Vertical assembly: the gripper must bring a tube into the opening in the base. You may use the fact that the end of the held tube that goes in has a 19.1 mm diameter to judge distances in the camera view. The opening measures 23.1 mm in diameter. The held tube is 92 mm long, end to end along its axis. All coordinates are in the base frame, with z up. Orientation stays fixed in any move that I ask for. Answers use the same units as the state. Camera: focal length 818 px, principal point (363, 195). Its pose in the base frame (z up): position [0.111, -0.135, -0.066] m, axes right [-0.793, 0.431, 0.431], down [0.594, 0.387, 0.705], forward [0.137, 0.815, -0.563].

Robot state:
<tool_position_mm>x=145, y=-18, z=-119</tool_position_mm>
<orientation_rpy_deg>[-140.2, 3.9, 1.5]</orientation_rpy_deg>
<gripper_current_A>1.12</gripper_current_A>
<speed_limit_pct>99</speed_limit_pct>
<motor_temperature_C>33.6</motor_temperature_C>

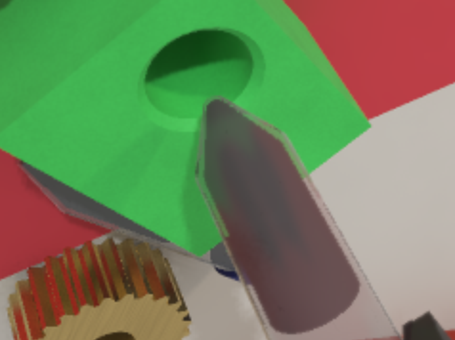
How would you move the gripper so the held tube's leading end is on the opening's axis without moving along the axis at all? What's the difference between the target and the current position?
x=0, y=0, z=0
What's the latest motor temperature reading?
33.6 C
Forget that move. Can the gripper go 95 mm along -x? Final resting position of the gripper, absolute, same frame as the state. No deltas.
x=50, y=-18, z=-119
